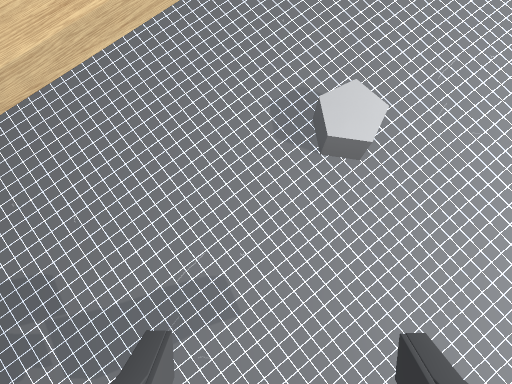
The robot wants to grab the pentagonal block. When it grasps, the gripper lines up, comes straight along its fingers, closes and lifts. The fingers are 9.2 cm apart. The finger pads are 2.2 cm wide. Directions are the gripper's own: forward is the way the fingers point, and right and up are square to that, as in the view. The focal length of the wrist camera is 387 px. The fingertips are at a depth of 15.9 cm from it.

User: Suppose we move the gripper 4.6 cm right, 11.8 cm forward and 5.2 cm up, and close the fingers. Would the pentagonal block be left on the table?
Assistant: Yes.

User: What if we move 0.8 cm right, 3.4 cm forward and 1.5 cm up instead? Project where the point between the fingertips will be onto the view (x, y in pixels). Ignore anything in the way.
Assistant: (297, 283)

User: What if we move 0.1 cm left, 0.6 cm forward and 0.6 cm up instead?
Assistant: (282, 334)

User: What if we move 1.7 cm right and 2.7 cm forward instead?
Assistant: (316, 318)

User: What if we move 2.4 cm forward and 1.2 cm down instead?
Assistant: (281, 343)

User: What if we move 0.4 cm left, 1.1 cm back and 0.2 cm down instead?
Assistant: (276, 377)

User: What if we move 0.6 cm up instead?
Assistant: (285, 342)

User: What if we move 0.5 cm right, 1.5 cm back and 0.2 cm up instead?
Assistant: (299, 377)
